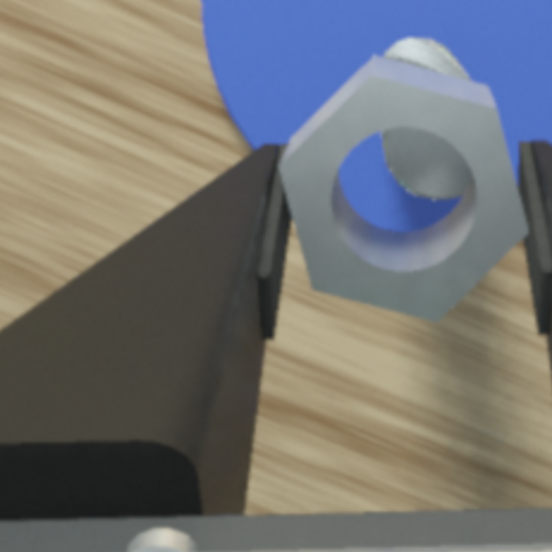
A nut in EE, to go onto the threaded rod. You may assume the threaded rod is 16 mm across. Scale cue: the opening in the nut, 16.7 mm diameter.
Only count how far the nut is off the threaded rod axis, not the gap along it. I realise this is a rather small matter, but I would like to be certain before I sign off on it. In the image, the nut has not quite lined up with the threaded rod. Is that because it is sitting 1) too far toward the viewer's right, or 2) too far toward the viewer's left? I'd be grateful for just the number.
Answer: 2

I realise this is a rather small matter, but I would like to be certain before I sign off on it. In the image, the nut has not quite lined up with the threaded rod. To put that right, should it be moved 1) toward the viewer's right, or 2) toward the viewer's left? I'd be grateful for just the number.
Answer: 1

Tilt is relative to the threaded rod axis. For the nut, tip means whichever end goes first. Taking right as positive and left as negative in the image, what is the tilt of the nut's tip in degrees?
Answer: 2°

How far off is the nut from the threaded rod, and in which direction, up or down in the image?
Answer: 2.6 mm down

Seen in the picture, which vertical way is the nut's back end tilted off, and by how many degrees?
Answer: Down, 3°
